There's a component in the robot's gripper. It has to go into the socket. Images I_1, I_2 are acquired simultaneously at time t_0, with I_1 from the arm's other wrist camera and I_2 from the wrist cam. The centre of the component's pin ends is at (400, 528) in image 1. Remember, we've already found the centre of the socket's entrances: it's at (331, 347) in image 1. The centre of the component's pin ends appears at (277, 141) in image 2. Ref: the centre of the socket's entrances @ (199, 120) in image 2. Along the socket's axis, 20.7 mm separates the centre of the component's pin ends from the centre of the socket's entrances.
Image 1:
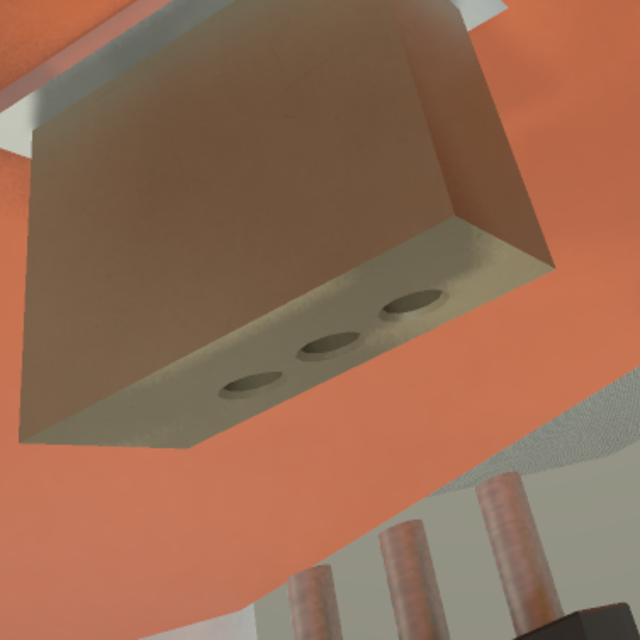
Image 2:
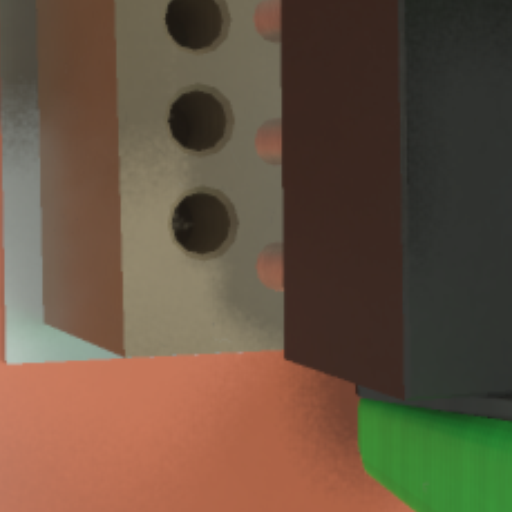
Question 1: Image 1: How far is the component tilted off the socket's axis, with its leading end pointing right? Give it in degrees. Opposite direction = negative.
-1
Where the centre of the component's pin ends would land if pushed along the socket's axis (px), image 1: (360, 333)
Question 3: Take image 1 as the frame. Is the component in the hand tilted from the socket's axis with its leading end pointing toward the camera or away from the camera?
Away
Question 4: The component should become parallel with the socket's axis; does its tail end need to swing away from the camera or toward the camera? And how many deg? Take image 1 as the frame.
Away, 4°
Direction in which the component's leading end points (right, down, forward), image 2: [-0.25, 0.04, 0.97]
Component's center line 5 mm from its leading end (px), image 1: (412, 583)
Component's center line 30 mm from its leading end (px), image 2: (483, 128)
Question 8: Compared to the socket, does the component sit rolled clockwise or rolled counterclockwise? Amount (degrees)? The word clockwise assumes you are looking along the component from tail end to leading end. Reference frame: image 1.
Clockwise, 1°
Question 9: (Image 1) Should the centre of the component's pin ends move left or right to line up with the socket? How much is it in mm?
Left, 4 mm
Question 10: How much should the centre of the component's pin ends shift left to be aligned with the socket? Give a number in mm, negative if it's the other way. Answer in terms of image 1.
4
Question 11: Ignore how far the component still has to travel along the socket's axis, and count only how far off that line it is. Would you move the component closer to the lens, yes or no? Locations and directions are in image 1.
No
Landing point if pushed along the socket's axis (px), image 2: (200, 155)
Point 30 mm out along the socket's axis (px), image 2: (321, 87)
